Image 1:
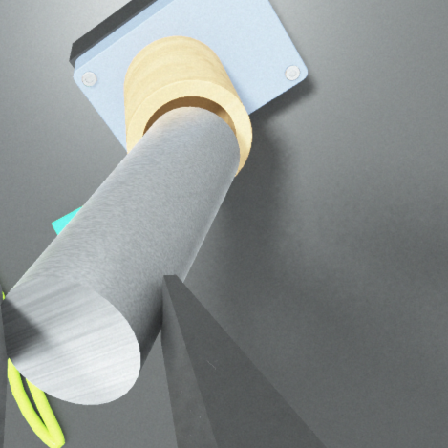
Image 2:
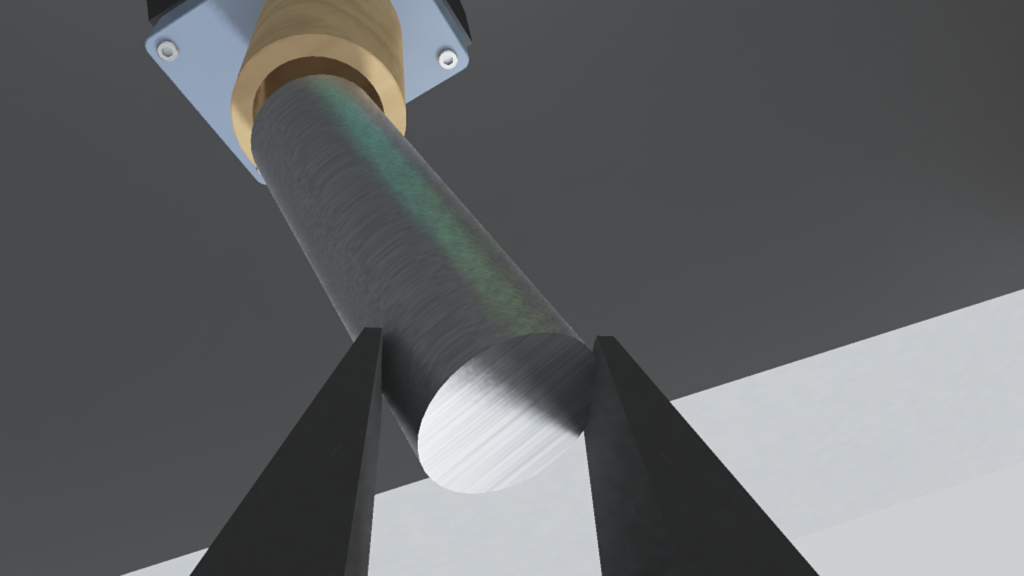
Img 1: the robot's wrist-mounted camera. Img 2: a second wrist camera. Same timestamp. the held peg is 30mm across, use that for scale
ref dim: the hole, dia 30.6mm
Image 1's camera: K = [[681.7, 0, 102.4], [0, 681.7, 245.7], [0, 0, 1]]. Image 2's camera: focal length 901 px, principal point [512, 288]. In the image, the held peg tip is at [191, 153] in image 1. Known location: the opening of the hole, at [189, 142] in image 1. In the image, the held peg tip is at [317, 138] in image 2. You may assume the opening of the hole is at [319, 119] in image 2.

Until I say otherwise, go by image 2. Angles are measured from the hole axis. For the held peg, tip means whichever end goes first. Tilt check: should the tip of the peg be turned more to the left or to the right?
right
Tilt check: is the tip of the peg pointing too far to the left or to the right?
left
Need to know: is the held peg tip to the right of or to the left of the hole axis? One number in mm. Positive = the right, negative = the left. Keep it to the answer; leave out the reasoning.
0.2
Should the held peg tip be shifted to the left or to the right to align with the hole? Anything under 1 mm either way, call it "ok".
ok
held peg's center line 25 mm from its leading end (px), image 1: [170, 186]
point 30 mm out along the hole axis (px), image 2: [310, 178]
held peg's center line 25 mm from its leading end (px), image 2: [352, 188]
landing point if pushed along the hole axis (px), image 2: [320, 120]
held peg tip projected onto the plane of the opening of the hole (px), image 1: [188, 141]
